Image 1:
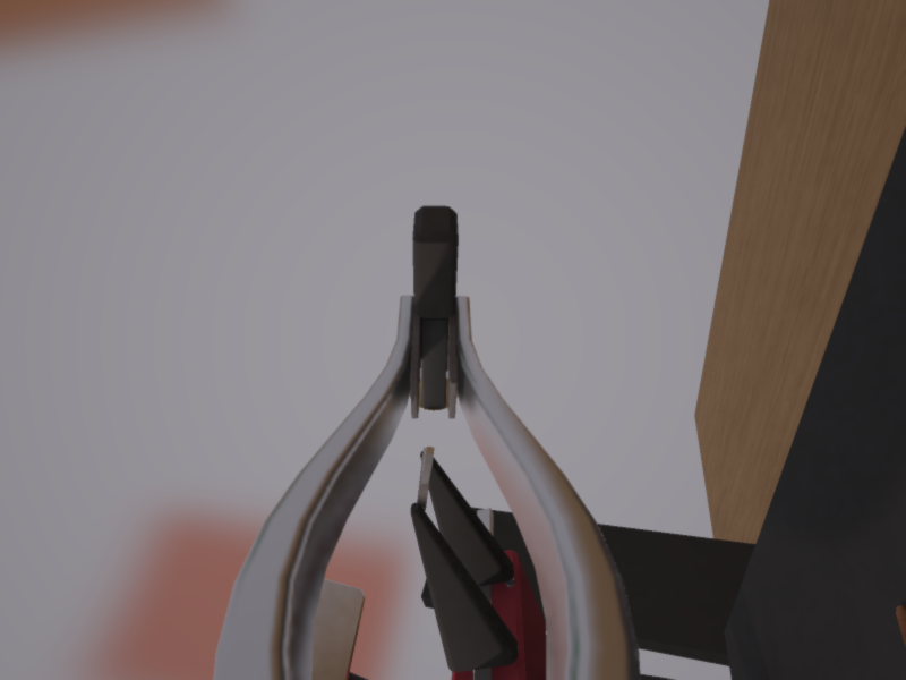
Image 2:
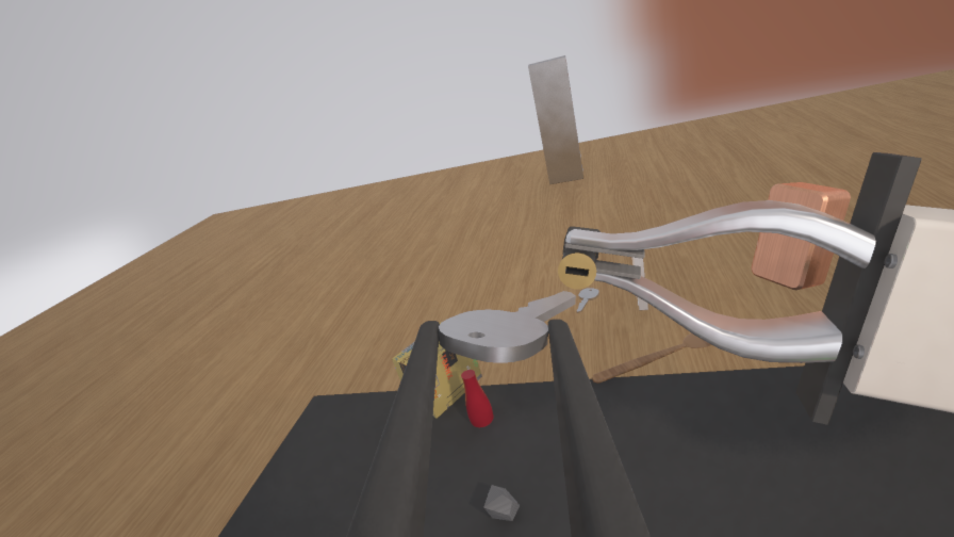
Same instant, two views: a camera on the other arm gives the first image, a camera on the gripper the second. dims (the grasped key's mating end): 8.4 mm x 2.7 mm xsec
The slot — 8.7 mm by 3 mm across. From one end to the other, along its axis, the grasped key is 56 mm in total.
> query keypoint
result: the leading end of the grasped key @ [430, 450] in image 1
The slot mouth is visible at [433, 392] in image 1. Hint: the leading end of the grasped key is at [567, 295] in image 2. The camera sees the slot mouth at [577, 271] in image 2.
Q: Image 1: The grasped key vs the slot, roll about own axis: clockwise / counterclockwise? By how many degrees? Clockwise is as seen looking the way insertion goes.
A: 5° counterclockwise

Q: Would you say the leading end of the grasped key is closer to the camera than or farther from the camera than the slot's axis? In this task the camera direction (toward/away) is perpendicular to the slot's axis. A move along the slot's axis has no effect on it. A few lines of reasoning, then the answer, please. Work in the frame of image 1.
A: Image 1: tip at [430, 450], slot at [433, 392]
Image 2: tip at [567, 295], slot at [577, 271]
Let g be the gap along the axis, d the offset away from image 1's camera, and s the offset to the right in image 1
s ≈ -1.0 mm
In image 1 it looks 19.5 mm out along the axis: 0.69 g - 0.72 d = 19.5
In image 2 it looks -1.7 mm across the axis (right is positive): -1.0 d + 0.03 s = -1.7
Solving: g = 30.0 mm, d = 1.7 mm
So: farther

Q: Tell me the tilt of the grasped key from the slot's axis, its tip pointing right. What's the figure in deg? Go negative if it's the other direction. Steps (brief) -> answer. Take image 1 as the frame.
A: Tip at [430, 450]
50 mm back along its center line: [423, 484]
If it were straight, that would be at [429, 527]
The difference has a component of 6.9 px left
At about 2.43 px/mm, that's 6.9 / 2.43 = 2.8 mm
Its tail end leans asin(2.8 / 50) = 3° that way, so its tip points right
So: +3

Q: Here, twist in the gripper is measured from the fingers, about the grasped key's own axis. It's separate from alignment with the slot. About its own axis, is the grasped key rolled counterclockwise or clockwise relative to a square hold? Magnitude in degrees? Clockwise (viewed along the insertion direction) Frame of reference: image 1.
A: 3° clockwise

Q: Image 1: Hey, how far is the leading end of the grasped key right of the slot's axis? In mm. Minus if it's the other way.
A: -1.0

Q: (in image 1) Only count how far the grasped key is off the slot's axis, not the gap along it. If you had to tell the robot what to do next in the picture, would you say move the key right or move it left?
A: I'd say move it right.

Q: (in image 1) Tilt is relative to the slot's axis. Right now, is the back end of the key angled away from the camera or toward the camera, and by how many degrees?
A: Away from the camera, 21 degrees

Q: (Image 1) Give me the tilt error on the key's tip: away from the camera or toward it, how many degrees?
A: Toward the camera, 21°
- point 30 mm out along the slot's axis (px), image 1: [432, 454]
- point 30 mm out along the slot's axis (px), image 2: [572, 299]
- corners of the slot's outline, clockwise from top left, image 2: [566, 266], [589, 269], [588, 276], [565, 273]
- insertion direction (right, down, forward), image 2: [0.25, -0.30, 0.92]
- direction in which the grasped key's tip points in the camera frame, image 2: [0.57, -0.17, 0.80]
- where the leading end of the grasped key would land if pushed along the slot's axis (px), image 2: [572, 268]
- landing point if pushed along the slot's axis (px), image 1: [430, 388]
